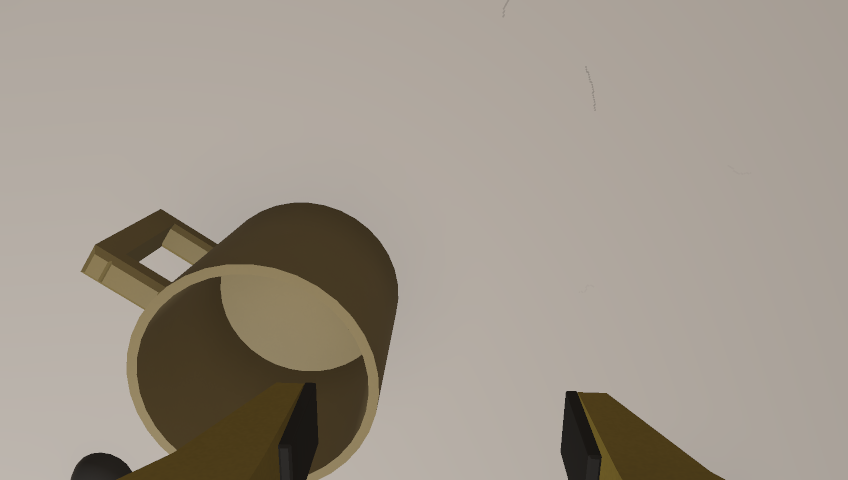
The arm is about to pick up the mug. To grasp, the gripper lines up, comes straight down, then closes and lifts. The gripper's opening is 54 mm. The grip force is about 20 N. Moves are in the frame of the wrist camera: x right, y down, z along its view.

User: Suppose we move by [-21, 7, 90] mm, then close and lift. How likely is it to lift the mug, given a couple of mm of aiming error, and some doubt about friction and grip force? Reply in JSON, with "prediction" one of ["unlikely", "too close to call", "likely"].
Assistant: {"prediction": "likely"}

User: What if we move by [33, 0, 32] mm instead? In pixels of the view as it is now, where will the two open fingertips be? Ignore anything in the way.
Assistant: [458, 380] and [657, 386]

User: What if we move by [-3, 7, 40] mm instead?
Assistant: [330, 398] and [520, 404]

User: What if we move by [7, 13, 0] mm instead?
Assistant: [349, 470] and [594, 479]

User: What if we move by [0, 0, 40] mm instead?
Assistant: [341, 374] and [531, 380]

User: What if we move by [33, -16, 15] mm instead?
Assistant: [464, 332] and [686, 338]
